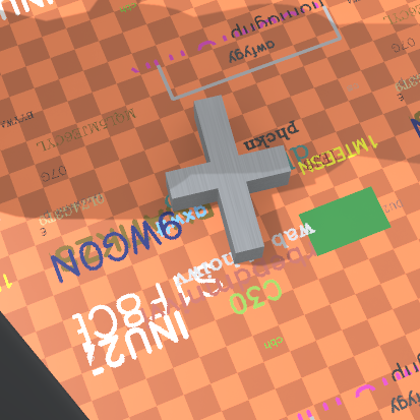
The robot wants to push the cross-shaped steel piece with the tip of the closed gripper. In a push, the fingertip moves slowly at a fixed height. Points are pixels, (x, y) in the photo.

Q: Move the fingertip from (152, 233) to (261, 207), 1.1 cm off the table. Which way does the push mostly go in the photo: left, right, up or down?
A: right

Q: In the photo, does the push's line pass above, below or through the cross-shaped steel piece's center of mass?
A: Below it

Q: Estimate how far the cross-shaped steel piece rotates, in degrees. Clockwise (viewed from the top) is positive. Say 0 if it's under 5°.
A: -34
